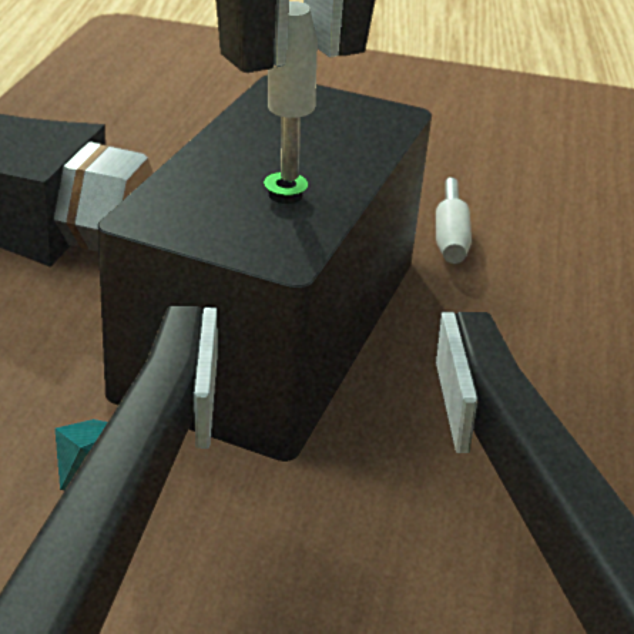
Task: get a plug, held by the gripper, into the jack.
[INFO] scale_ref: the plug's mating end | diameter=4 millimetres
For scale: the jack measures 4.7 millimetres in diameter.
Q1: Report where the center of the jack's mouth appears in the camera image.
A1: (286, 183)
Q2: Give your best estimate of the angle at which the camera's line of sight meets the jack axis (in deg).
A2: 60°
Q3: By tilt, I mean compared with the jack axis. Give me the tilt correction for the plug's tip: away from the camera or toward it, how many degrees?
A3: Toward the camera, 5°
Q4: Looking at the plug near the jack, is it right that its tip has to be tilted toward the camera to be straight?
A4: Yes
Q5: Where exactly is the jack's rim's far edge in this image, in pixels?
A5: (286, 178)
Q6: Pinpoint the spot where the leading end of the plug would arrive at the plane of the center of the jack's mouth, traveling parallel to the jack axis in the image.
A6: (289, 186)
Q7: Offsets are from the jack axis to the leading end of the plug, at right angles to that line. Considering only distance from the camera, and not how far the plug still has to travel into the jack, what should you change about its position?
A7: Move it farther from the camera
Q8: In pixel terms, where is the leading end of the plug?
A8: (289, 177)
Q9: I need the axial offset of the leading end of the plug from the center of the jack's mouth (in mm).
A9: 2.1 mm
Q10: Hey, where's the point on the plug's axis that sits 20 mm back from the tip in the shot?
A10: (291, 97)
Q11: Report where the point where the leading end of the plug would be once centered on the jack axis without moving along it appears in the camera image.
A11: (286, 175)
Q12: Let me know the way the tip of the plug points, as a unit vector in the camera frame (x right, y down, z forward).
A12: [-0.01, 0.80, 0.60]
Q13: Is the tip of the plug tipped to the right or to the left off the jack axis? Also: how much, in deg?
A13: Right, 2°
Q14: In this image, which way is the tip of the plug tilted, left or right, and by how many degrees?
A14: Right, 2 degrees
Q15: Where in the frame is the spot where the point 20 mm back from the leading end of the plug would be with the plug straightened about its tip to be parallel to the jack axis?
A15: (295, 93)
